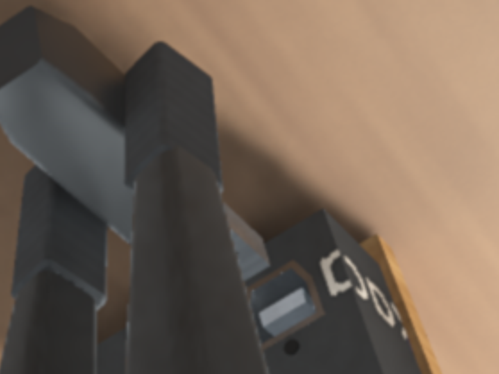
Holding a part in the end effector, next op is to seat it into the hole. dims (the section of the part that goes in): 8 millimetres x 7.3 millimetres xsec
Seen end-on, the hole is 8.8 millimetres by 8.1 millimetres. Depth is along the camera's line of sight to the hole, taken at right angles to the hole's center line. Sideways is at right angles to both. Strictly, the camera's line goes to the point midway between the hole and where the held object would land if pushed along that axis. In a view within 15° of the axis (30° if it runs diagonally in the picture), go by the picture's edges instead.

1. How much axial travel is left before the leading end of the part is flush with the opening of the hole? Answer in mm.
9 mm
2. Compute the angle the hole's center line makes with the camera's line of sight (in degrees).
43
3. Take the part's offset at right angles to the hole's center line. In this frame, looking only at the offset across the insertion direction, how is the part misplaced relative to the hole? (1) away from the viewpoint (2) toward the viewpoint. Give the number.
1
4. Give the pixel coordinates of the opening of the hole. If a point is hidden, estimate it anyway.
(278, 304)
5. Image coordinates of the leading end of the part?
(237, 260)
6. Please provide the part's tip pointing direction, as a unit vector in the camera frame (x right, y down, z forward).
[0.57, 0.60, 0.55]
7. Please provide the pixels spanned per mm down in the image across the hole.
8.1
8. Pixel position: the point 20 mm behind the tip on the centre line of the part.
(143, 174)
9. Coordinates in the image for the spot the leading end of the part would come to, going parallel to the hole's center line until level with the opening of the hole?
(276, 296)
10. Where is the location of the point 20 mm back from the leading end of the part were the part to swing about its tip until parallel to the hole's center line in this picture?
(143, 174)
